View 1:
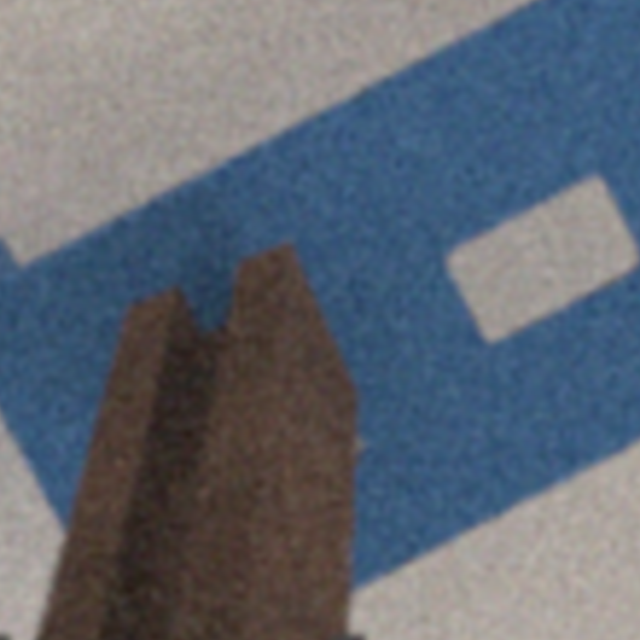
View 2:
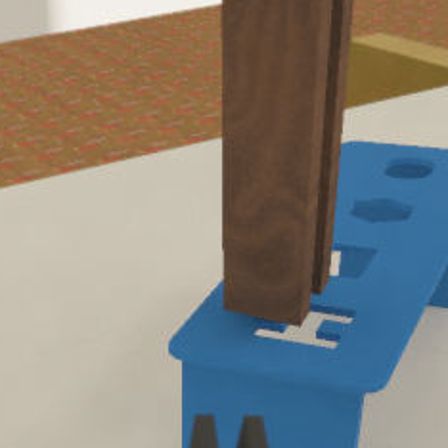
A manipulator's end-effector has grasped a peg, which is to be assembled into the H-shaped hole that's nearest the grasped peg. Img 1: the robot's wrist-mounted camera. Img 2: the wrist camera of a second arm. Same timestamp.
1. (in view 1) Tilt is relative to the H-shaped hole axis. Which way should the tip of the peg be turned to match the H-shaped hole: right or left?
Left
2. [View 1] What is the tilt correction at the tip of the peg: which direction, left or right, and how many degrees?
Left, 9°
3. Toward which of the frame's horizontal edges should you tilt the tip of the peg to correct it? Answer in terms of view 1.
Toward the bottom edge
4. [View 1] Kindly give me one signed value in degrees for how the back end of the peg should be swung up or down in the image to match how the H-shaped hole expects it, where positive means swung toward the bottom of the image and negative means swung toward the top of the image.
-6°
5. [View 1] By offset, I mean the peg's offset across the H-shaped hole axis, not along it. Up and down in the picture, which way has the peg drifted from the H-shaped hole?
Up
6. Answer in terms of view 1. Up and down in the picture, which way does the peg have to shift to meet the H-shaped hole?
Down
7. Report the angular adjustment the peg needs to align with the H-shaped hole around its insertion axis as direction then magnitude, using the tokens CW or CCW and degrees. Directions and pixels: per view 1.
CCW 3
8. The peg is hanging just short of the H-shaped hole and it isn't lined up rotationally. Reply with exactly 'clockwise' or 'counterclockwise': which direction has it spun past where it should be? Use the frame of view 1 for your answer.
clockwise
